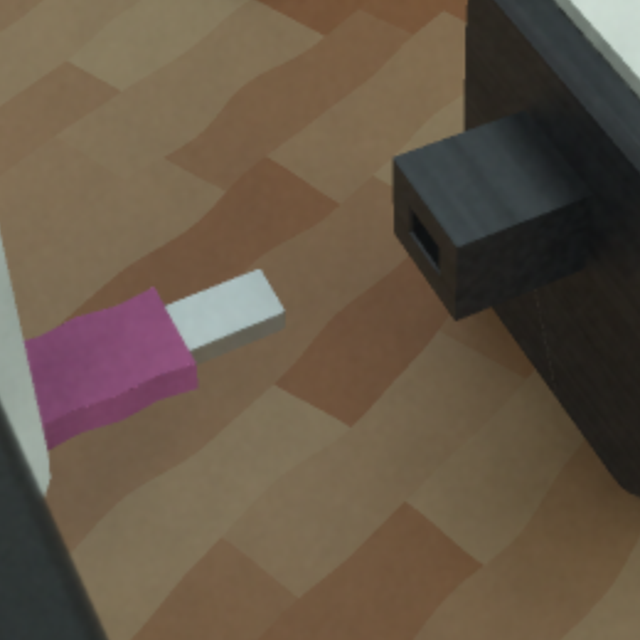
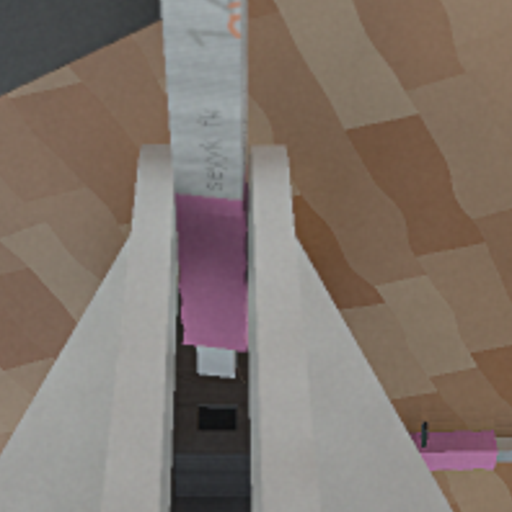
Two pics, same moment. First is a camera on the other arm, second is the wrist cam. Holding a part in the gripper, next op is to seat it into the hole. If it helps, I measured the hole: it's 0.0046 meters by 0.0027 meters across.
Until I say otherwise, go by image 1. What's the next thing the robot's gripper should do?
Turn the part 7 degrees counterclockwise, as seen from its back end. Then push it straight in.
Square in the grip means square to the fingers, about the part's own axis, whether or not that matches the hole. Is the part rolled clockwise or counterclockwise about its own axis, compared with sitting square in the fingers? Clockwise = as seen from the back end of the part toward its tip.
Clockwise
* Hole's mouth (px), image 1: (423, 239)
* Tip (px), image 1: (273, 298)
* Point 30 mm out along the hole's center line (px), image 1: (29, 390)
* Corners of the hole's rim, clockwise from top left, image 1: (409, 207), (438, 247), (438, 272), (409, 232)
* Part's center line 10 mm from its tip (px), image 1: (141, 351)
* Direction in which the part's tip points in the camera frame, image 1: [0.84, -0.37, 0.40]
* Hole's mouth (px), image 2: (217, 417)
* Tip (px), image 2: (217, 366)
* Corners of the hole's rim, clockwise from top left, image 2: (198, 406), (236, 406), (237, 429), (198, 429)
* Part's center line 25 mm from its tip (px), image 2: (213, 240)
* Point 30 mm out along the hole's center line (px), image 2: (219, 280)
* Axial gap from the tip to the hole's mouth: 12 mm
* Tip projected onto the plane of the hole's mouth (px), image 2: (217, 417)
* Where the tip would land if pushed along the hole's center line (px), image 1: (424, 240)
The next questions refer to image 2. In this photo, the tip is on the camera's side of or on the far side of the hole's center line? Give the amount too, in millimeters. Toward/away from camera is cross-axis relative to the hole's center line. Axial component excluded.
0 mm
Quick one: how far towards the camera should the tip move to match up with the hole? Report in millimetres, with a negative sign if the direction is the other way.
0
